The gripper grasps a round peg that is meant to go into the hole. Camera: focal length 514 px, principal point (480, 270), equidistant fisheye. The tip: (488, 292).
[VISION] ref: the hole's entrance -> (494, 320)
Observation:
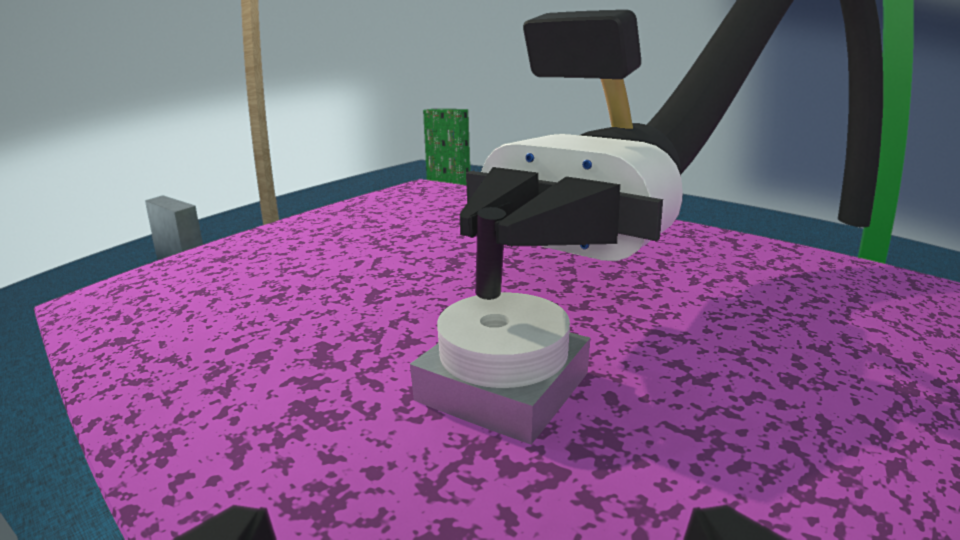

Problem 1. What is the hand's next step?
Tilt the round peg's rear end 3° left and 10° to the far side, pivoting on its tip. Move the round peg 2.8 mm right and 2.3 mm to the near side. Then guide it straight in.
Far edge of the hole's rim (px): (494, 313)
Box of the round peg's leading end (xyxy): [475, 285, 501, 299]
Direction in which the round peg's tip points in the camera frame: [-0.03, 0.85, 0.53]
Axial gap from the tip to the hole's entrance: 13.9 mm
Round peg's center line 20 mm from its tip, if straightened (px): (487, 252)
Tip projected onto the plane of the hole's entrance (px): (488, 318)
